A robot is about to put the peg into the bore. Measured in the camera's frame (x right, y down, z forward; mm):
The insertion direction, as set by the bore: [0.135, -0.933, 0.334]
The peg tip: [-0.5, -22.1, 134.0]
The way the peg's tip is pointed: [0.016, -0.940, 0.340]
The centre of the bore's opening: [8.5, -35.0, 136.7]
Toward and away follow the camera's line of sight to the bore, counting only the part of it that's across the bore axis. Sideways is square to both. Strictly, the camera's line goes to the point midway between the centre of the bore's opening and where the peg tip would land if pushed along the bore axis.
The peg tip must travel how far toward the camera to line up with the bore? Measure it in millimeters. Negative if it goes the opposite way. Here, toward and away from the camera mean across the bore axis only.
2
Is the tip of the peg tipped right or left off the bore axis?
left
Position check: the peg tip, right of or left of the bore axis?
left
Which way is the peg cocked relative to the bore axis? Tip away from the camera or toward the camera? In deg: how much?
1 deg away
